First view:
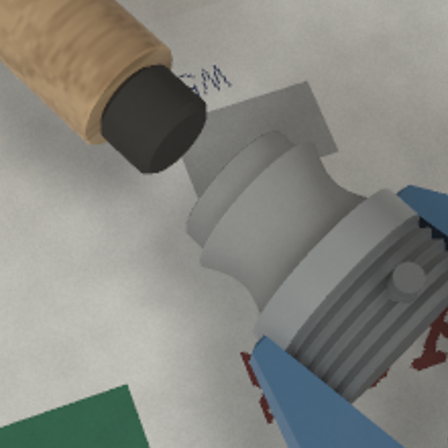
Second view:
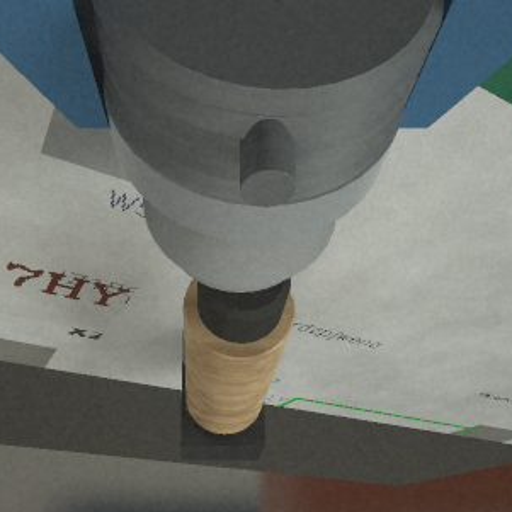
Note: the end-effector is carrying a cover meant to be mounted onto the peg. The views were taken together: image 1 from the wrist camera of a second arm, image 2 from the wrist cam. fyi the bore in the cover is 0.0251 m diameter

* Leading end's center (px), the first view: [233, 183]
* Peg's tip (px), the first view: [178, 142]
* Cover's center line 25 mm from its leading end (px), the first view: [304, 247]
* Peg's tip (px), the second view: [245, 274]
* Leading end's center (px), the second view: [238, 224]
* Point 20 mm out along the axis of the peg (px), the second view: [252, 229]
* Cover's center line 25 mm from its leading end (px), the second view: [247, 146]
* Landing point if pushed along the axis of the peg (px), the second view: [233, 264]
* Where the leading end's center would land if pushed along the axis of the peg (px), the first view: [186, 140]
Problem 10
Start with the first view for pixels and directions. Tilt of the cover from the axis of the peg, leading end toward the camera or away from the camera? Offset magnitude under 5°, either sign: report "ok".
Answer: ok
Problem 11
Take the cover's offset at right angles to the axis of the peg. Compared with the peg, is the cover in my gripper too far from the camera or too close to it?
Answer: It's too far from the camera.
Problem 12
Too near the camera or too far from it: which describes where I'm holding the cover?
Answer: Too far from it.
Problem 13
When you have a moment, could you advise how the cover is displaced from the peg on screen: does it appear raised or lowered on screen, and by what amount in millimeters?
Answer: Raised, 1.9 mm
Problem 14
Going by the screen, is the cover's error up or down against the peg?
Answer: The error is up on the screen.
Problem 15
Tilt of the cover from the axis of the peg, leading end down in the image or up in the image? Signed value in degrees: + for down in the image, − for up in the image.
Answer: 0
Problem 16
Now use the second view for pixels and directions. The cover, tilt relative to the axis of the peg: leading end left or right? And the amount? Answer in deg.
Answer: 0°
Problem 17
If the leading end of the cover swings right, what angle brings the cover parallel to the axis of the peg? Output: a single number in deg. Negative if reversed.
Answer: 0
